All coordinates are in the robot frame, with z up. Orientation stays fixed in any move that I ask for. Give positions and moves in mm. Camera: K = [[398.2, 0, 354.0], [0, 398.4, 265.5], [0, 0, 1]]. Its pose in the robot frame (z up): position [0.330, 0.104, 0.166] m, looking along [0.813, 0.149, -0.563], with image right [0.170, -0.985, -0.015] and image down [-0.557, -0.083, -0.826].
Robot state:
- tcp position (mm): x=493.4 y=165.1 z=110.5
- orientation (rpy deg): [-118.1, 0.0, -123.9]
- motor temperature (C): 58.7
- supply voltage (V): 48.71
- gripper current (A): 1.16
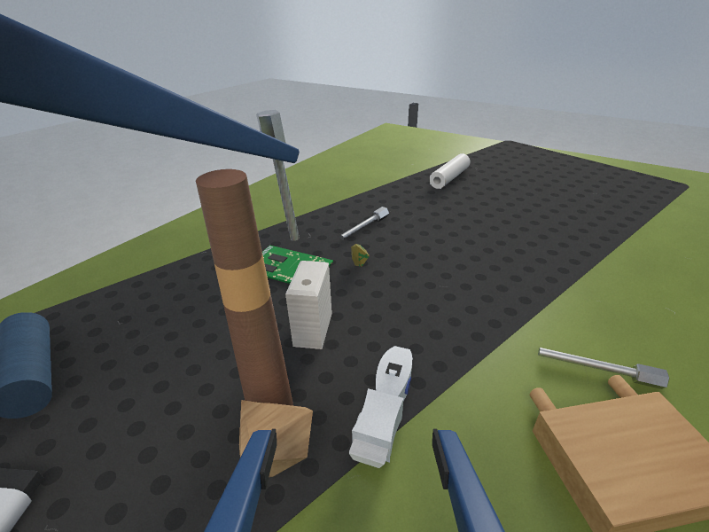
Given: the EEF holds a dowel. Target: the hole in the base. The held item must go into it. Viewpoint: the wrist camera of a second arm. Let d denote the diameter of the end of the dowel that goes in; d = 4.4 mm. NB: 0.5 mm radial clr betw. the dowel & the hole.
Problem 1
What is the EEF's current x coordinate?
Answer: 493.4 mm
